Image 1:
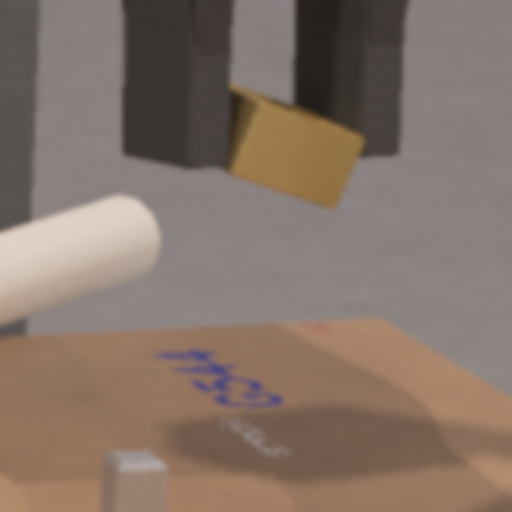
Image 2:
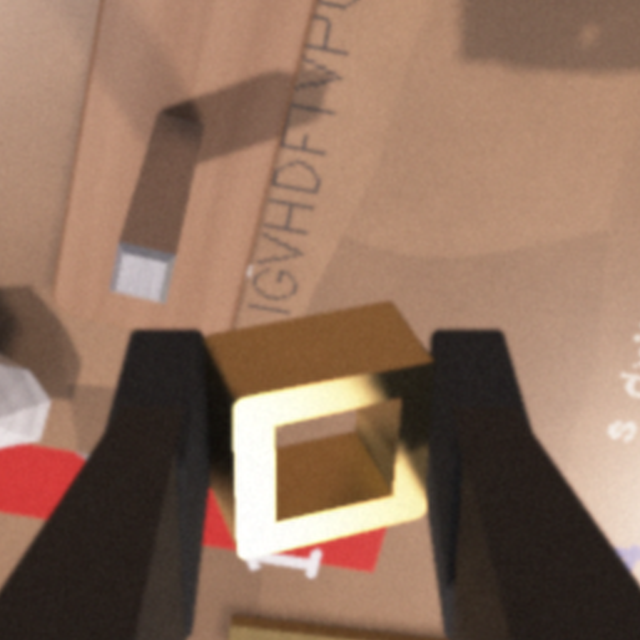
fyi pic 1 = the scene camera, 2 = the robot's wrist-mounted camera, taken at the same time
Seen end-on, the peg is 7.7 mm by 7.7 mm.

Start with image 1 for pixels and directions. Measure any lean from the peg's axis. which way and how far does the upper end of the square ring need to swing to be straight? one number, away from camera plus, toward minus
-7.5°
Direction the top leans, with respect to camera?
Away from the camera.
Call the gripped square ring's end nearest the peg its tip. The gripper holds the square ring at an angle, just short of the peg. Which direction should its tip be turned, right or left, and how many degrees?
Right, 19.4 degrees
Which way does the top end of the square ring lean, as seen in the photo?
Right
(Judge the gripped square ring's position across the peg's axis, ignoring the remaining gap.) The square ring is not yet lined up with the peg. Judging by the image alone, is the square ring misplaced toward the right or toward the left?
Toward the right
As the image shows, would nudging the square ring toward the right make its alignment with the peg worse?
Yes
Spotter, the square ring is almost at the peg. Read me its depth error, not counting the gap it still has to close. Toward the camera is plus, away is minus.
-18.0 mm
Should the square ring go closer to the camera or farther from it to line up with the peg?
Closer
